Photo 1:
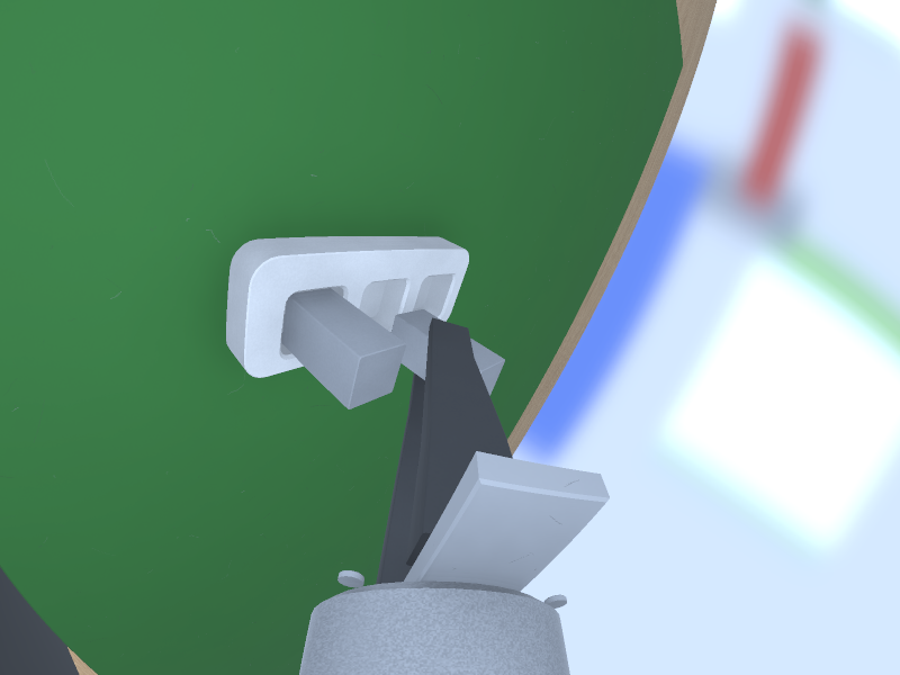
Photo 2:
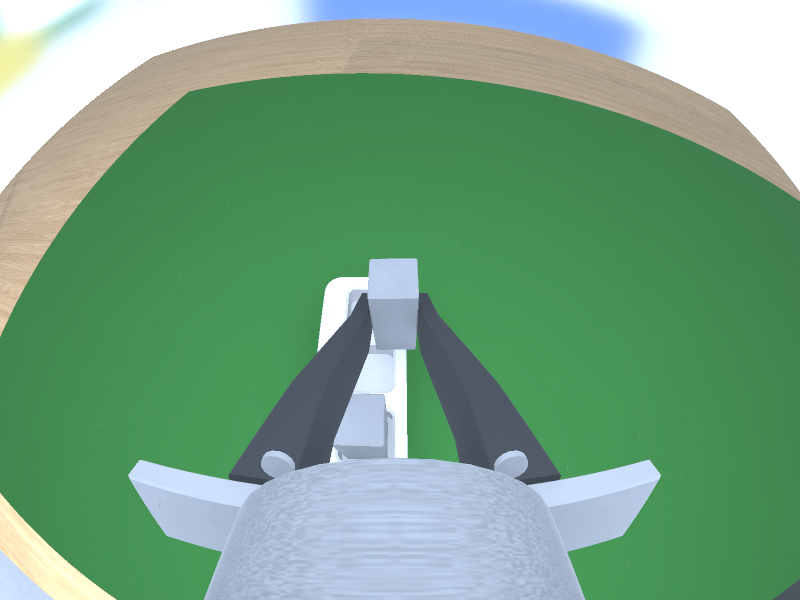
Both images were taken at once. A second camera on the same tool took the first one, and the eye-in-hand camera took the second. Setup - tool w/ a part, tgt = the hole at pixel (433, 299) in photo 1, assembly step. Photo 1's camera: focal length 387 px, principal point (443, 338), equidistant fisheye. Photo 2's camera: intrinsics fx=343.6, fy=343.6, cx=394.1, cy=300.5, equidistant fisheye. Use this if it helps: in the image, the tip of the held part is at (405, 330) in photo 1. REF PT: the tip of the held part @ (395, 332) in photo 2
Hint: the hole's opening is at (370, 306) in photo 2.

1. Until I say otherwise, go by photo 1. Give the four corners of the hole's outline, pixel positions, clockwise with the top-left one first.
(424, 278), (456, 275), (441, 318), (409, 325)

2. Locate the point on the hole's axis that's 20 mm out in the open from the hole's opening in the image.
(463, 318)

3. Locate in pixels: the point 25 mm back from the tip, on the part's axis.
(442, 355)

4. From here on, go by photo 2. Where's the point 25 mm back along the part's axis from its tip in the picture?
(394, 309)

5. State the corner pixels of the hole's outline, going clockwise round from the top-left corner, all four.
(349, 288), (393, 288), (393, 327), (345, 327)

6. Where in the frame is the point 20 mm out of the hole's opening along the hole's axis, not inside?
(367, 287)

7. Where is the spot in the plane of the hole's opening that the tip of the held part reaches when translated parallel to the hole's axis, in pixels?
(395, 332)

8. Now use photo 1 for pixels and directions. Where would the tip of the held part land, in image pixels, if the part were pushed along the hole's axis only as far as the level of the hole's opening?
(404, 329)

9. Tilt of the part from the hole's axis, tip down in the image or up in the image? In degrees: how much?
down, 1°

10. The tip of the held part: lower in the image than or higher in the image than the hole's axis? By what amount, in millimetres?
lower, 21.0 mm

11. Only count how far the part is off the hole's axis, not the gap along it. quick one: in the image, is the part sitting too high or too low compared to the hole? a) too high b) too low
b

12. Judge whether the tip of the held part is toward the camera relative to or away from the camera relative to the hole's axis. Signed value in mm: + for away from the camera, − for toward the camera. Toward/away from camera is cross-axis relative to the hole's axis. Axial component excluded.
-7.7

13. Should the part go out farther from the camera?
Yes

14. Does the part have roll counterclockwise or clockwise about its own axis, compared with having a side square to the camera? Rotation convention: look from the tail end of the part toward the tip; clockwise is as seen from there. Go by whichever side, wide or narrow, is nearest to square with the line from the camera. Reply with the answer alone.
counterclockwise

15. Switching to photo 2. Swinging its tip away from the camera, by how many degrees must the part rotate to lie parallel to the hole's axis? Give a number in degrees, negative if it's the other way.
0
